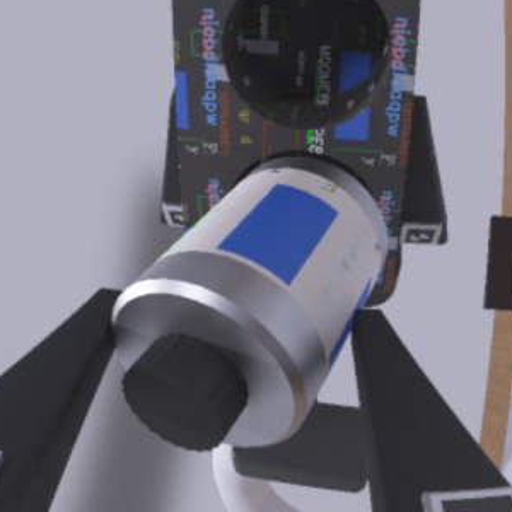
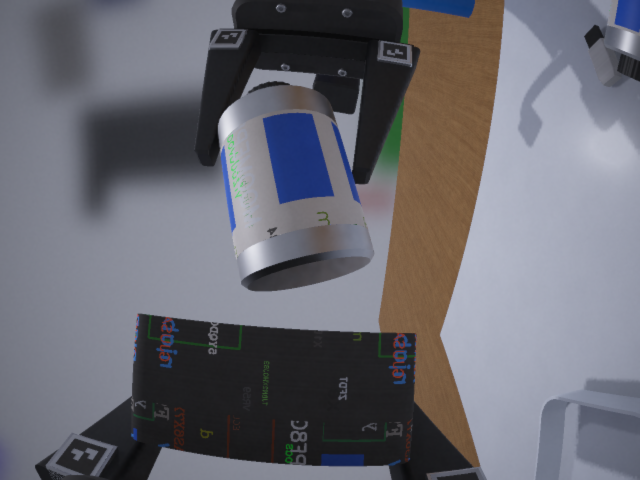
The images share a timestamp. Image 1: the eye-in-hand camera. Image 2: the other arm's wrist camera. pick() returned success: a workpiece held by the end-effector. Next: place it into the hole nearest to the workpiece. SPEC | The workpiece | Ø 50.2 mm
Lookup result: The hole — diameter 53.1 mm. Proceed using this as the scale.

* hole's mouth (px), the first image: (301, 219)
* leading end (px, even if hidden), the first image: (310, 228)
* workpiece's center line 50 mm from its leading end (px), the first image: (237, 326)
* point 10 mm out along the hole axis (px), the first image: (298, 235)
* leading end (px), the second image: (309, 276)
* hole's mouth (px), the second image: (292, 330)
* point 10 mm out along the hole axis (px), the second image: (293, 300)
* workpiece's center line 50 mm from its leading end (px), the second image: (282, 157)
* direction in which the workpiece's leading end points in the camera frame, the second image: [0.23, 0.94, -0.26]
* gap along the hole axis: 20.4 mm
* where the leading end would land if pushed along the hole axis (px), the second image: (306, 331)
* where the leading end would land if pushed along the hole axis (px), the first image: (315, 196)
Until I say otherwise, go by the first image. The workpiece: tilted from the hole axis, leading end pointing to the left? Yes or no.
no
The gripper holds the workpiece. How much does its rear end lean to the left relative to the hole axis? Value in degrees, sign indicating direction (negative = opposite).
15.9
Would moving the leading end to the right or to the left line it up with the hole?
left
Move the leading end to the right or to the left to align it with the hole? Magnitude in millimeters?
left, 3.5 mm
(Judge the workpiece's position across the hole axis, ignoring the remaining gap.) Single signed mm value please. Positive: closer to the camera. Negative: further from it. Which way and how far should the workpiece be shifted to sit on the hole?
-10.2
